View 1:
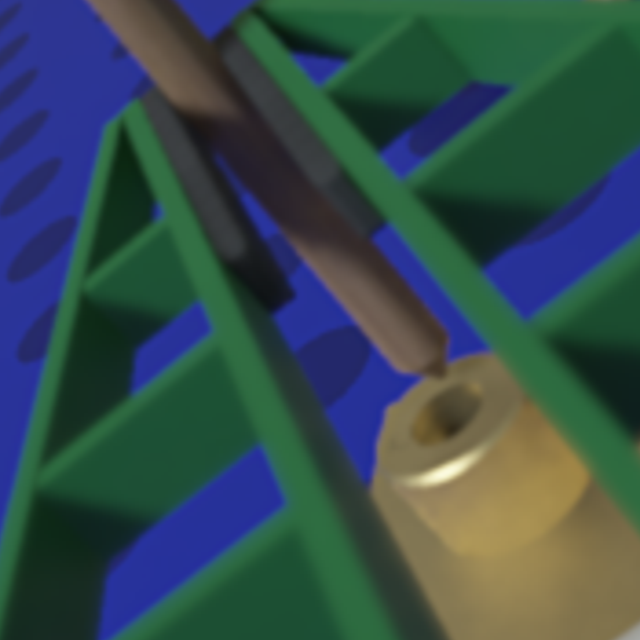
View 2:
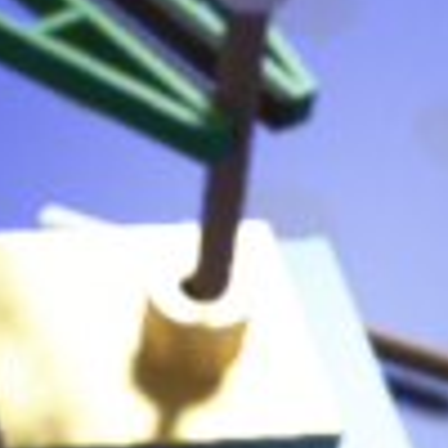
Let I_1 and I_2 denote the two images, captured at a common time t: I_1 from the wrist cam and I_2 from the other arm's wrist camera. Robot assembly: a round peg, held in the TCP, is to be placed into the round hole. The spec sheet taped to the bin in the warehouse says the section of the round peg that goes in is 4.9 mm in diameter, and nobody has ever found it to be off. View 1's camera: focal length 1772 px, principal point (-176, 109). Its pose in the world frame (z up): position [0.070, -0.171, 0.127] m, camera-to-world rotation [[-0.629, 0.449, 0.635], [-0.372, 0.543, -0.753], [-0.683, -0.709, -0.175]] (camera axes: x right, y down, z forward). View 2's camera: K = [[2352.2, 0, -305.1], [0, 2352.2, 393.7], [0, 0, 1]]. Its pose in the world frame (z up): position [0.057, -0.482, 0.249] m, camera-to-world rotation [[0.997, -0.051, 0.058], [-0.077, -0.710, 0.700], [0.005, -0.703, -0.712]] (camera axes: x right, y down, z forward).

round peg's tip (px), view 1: (442, 375)
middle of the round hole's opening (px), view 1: (446, 414)
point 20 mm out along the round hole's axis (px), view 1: (278, 230)
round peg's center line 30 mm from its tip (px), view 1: (208, 92)
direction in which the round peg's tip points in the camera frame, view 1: [0.65, 0.73, 0.22]
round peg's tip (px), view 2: (209, 301)
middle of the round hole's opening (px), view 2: (201, 288)
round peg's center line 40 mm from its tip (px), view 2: (246, 28)
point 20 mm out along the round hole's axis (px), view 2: (229, 161)
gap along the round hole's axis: 1.1 mm
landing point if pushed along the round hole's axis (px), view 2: (208, 307)
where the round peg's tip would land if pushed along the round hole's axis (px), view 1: (451, 384)

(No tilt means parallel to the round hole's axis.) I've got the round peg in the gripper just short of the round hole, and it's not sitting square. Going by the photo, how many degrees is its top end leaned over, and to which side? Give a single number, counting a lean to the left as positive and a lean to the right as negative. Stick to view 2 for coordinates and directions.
4°

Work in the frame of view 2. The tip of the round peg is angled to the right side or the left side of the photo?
It is angled to the right side.

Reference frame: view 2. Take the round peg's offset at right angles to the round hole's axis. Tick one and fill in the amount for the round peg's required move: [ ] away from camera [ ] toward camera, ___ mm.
Away from camera, 3.2 mm
